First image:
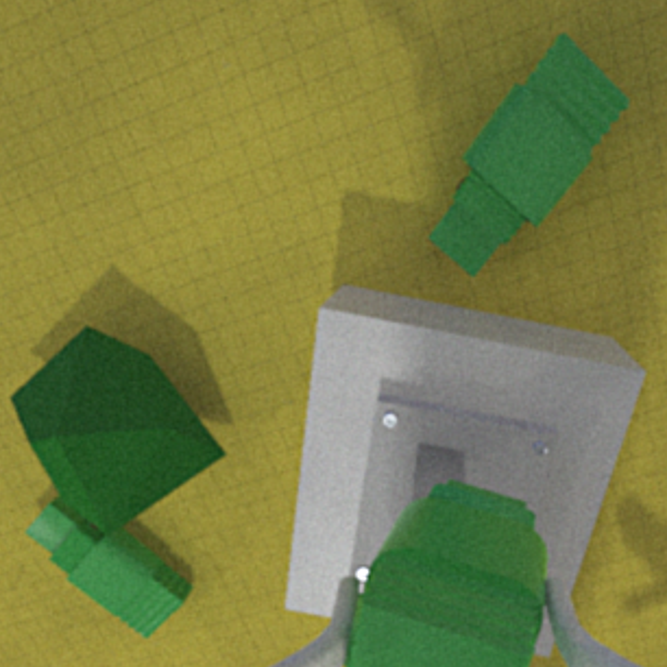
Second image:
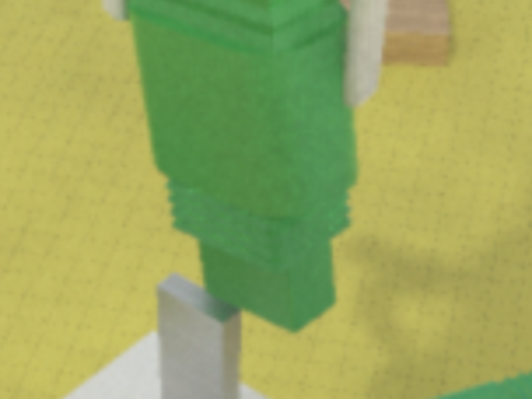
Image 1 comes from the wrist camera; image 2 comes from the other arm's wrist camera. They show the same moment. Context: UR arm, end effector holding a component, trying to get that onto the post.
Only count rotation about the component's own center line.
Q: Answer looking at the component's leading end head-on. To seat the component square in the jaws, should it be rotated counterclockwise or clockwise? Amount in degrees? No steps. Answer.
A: 14° clockwise
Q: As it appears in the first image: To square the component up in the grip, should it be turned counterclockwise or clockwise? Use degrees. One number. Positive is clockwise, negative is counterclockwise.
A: -14
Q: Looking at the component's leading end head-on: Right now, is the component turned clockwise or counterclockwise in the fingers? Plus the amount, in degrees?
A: 14° counterclockwise
